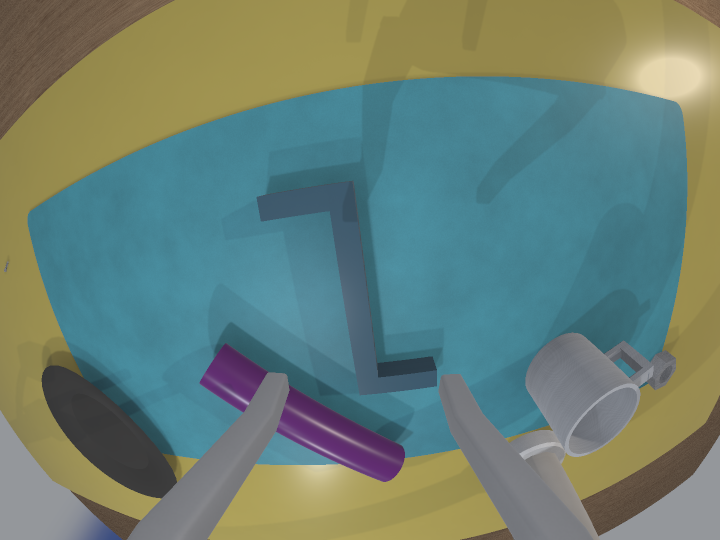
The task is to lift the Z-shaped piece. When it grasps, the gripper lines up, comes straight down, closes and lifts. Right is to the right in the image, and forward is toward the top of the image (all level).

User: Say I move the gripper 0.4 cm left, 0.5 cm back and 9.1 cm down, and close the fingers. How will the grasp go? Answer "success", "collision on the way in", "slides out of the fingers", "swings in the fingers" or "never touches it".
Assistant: success

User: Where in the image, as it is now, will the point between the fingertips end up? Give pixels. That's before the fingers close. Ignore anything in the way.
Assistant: [358, 302]

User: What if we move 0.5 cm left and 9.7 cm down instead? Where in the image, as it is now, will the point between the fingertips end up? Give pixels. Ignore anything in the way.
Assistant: [357, 291]

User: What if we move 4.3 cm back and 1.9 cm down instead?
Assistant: [363, 427]
